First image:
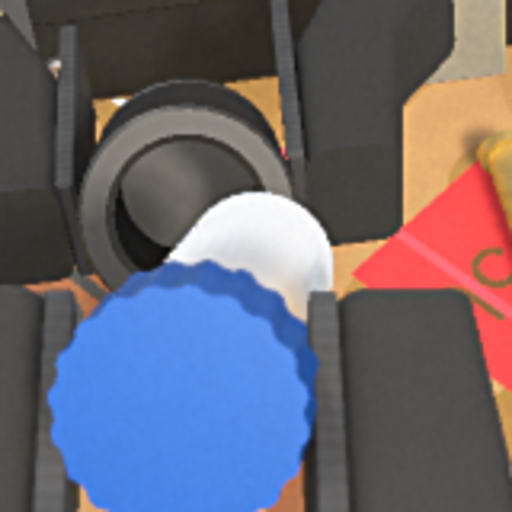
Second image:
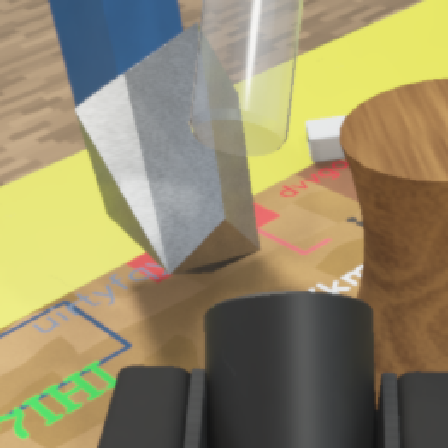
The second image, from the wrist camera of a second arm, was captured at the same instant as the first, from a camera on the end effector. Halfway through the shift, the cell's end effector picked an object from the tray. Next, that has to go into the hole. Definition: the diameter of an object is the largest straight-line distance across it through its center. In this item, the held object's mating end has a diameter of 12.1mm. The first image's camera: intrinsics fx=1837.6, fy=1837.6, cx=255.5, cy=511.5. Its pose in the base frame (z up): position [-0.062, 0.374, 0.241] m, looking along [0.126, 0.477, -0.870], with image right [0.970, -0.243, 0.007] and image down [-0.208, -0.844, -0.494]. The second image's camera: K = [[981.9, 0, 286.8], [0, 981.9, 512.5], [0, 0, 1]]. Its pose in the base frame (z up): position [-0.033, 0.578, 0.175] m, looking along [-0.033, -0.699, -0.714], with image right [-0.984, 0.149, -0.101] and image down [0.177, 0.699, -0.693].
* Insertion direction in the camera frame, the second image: [0.03, 1.00, -0.04]
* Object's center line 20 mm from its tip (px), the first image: (230, 319)
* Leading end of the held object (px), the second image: (237, 138)
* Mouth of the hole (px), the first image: (188, 217)
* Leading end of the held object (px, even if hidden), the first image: (259, 266)
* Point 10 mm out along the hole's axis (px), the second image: (286, 230)
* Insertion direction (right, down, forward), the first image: [-0.03, -0.32, 0.95]
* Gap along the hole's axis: 21.8 mm
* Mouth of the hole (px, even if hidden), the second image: (288, 312)
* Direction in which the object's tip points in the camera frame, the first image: [0.10, -0.31, 0.94]
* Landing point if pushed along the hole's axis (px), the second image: (242, 315)
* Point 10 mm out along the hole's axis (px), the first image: (187, 236)
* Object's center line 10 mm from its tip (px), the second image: (246, 57)
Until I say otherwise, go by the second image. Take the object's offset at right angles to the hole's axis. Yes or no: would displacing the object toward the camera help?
Yes
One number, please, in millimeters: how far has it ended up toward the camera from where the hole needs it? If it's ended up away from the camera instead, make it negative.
-1.2 mm
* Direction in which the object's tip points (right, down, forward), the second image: [-0.11, 0.99, -0.02]
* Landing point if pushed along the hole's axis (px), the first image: (250, 220)
